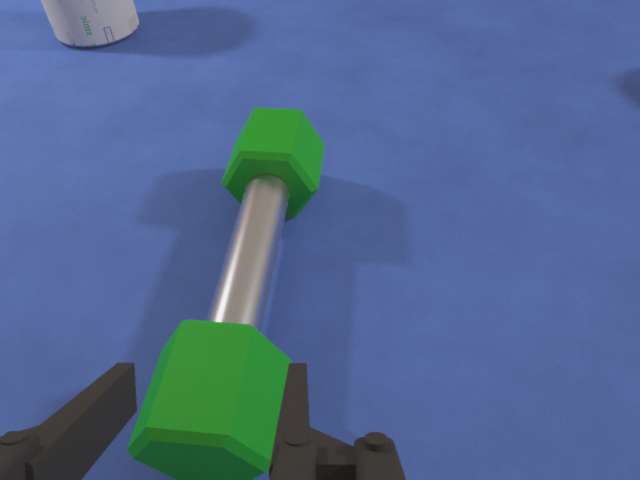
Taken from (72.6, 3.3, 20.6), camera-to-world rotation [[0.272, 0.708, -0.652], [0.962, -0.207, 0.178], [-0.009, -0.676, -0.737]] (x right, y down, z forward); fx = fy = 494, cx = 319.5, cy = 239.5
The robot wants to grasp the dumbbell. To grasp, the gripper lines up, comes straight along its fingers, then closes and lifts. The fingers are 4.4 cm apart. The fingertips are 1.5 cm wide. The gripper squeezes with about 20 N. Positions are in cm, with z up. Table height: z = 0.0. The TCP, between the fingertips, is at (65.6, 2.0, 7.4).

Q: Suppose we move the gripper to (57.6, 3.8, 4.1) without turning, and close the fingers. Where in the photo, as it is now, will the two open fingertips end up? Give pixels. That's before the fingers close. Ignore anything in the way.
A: (193, 248) and (291, 248)

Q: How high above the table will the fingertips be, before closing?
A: 4.1 cm

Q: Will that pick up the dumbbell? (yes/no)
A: no
